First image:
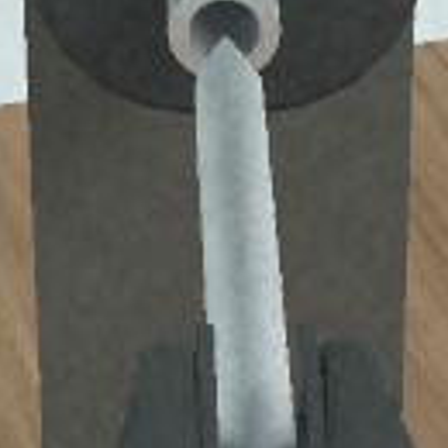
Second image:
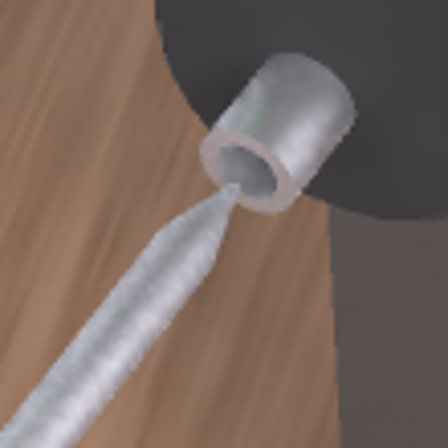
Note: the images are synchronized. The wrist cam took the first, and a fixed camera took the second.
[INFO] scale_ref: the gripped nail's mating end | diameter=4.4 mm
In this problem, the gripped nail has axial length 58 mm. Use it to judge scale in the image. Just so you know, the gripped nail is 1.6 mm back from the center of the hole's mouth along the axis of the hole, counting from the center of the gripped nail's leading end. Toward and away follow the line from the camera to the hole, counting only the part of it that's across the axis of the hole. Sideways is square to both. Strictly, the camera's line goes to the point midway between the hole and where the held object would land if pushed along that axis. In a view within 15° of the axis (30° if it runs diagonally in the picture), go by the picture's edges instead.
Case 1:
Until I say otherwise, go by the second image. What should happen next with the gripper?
It's lined up and straight, so push it straight in.
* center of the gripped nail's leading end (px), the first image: [224, 40]
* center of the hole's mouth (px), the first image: [224, 31]
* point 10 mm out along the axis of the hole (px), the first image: [228, 104]
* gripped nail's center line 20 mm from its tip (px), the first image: [236, 196]
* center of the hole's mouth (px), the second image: [247, 172]
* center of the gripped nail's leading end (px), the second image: [235, 185]
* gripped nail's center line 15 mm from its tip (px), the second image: [121, 331]
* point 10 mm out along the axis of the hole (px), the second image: [171, 267]
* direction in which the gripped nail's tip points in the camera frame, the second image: [0.46, -0.64, 0.62]
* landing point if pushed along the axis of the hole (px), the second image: [247, 170]
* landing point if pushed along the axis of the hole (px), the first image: [224, 29]
